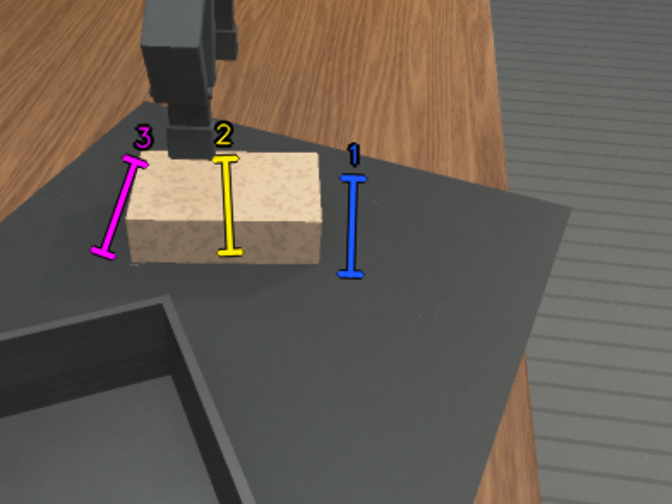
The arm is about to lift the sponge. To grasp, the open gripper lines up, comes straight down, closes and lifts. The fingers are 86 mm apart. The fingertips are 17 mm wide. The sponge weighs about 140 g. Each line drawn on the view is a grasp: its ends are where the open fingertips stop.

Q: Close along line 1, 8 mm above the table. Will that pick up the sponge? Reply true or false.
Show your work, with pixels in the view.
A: Open fingertips: (350, 274) and (353, 178)
Way in: clear.
Between the pads: nothing. They close 7 mm to the side of it.
Answer: false
